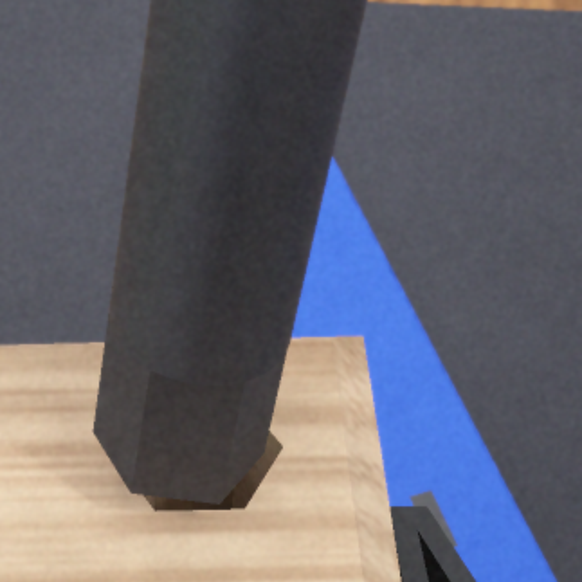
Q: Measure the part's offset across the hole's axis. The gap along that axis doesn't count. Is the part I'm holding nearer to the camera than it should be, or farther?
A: It's nearer than it should be.
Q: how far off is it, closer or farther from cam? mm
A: closer, 1.2 mm
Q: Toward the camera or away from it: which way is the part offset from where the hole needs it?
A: Toward
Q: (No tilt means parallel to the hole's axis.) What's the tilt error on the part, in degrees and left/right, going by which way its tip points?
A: 7° left
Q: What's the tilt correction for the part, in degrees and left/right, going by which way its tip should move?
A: 7° right
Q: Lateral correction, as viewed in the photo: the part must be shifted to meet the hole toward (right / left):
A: Right
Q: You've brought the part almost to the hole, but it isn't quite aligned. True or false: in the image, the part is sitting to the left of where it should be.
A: True
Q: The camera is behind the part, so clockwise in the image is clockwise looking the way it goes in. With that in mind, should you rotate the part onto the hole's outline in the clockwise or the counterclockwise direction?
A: Rotate it in the counterclockwise direction.
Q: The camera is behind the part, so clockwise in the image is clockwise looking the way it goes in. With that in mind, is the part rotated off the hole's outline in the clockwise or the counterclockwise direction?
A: It's rotated off in the clockwise direction.
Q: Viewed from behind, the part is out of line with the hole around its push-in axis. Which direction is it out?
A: Clockwise
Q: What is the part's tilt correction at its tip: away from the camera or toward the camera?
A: The tip needs 5° away from the camera.
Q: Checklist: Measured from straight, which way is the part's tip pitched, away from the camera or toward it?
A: The tip is pitched 5° toward the camera.
